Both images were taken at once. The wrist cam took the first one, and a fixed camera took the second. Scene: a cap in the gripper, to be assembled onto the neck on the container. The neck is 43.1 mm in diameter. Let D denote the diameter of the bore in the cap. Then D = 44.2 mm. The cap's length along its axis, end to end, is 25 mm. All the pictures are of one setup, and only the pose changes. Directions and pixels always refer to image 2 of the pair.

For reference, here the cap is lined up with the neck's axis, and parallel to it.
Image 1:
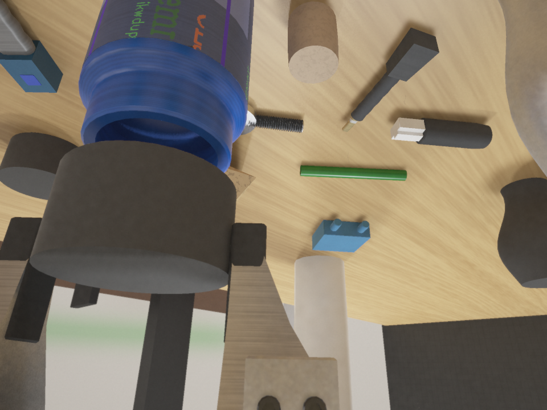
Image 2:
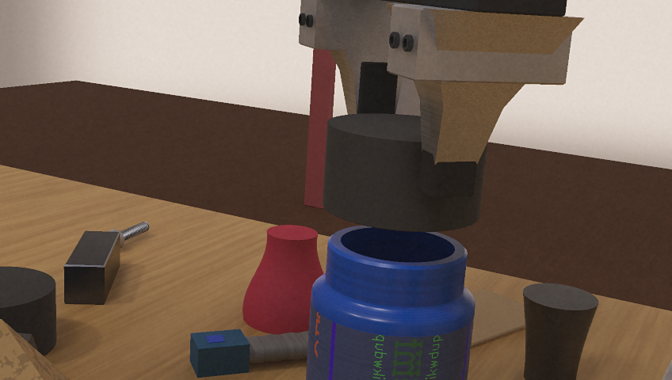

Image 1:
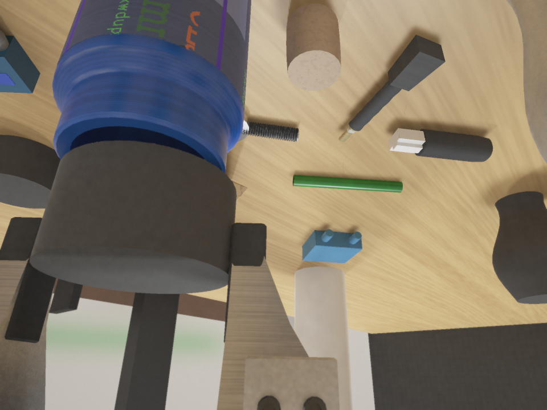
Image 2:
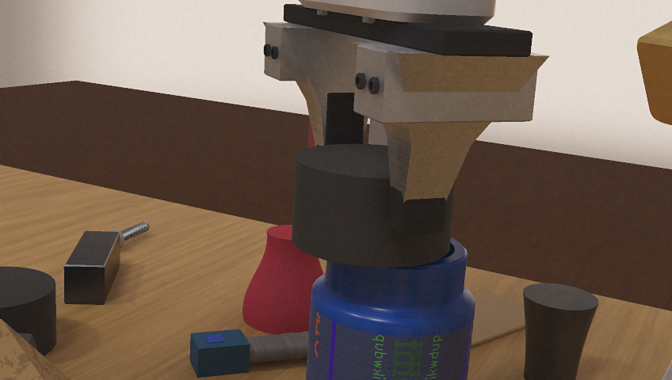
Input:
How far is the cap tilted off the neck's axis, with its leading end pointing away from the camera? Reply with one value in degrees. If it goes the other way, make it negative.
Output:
0
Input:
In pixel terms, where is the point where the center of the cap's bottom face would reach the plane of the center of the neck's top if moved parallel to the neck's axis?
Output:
(370, 245)

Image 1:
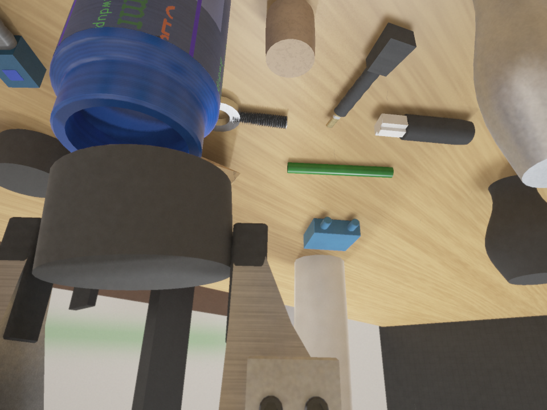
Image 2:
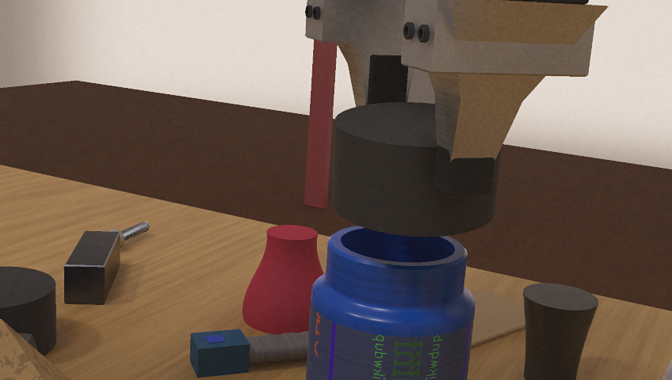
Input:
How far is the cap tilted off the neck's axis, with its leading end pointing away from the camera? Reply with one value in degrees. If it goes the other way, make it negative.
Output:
6
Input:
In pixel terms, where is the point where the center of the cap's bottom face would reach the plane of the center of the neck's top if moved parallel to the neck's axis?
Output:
(409, 251)
